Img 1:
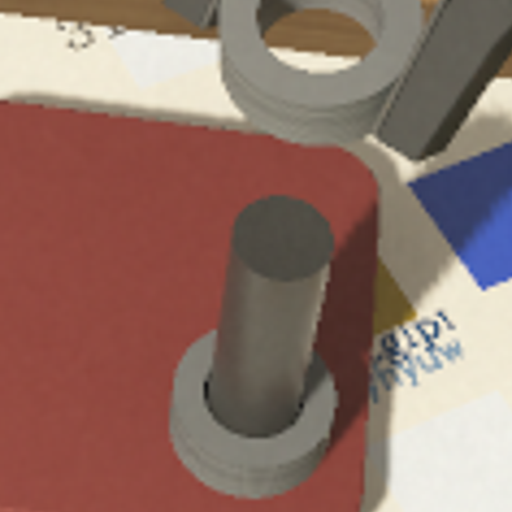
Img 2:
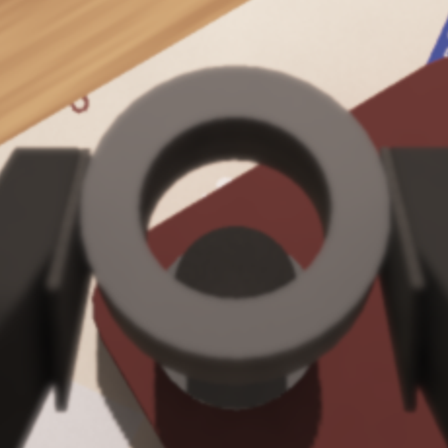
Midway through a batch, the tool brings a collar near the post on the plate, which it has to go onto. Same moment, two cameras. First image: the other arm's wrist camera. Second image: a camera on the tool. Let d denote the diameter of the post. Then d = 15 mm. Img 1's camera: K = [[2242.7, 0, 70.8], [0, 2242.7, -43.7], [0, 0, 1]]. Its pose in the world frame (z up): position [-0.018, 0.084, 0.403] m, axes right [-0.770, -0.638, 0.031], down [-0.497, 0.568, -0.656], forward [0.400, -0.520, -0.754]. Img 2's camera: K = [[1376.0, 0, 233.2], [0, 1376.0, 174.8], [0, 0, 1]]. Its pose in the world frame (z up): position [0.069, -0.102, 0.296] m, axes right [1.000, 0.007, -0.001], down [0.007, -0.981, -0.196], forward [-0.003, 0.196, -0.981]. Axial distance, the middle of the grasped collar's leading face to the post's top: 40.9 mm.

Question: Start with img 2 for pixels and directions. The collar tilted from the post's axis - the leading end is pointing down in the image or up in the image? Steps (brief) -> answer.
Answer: Leading end at [235, 244]
10 mm back along its center line: [235, 208]
If it were straight, that would be at [235, 226]
The difference has a component of 18.4 px up in the image
At about 11.63 px/mm, that's 18.4 / 11.63 = 1.6 mm
Its top leans asin(1.6 / 10) = 9° that way, so its leading end points down in the image
Final answer: down
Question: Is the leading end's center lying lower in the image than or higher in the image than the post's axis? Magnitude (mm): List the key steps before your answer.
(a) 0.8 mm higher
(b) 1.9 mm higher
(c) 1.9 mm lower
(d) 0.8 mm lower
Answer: Leading end at [235, 244], post at [235, 286]
Gap along the axis ≈ 40.9 mm
Pushed straight on, it lands at [235, 293]
Its miss has a component of 6.8 px down in the image
Scale that way ≈ 8.24 px/mm
Offset = 6.8 / 8.24 = 0.8 mm
Final answer: d
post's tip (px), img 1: [282, 237]
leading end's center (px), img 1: [318, 60]
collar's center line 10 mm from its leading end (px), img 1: [319, 20]
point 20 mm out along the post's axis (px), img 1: [297, 157]
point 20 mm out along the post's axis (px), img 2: [235, 265]
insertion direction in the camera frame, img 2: [0.00, 0.20, 0.98]
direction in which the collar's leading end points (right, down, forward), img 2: [0.00, 0.35, 0.94]
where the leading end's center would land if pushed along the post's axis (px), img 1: [286, 234]
